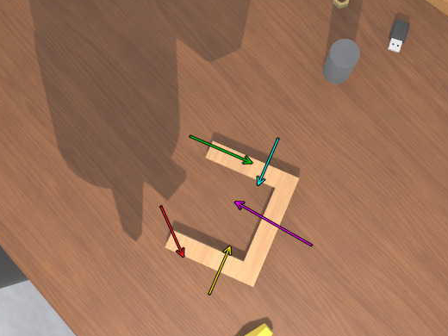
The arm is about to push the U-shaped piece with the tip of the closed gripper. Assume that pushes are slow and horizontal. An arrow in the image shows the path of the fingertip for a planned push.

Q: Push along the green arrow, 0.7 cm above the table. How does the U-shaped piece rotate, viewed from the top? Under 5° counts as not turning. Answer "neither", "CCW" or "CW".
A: CW
